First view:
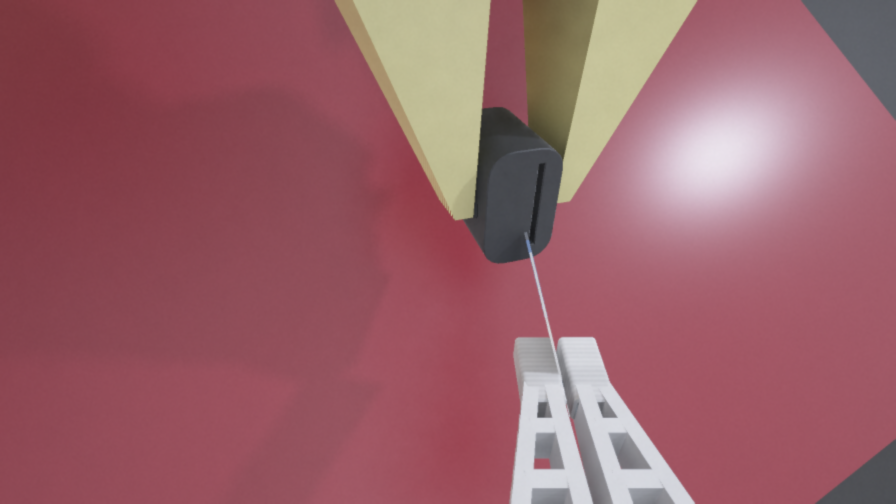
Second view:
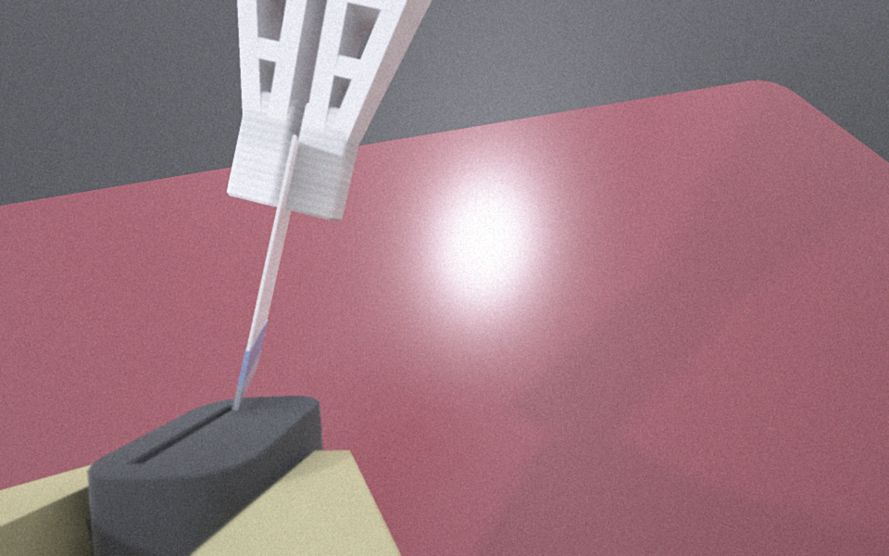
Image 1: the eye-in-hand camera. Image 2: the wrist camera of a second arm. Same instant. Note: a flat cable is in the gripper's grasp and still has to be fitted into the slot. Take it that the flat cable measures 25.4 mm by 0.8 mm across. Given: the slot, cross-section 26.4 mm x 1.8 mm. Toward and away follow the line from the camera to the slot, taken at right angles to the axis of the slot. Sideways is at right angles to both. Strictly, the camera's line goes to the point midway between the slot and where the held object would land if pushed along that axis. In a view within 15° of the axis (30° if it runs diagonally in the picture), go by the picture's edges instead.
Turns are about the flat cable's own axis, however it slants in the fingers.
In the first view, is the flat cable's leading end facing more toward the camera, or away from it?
Away
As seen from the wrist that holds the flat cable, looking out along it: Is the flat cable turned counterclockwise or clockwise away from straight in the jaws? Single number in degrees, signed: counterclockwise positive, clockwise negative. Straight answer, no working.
17
